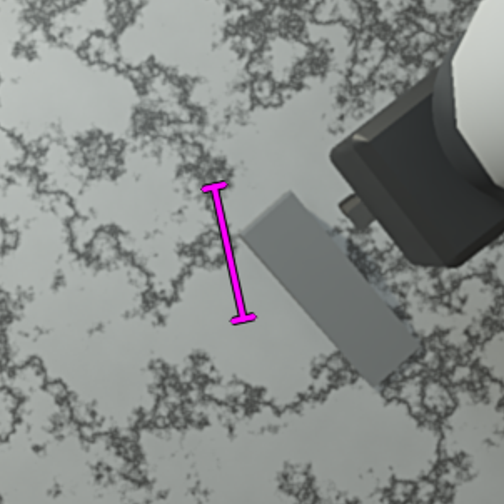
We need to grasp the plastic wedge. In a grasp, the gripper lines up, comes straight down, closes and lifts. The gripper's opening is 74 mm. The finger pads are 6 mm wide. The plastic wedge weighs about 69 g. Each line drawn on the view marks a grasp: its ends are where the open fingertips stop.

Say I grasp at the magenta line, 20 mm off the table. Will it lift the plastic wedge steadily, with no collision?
No.
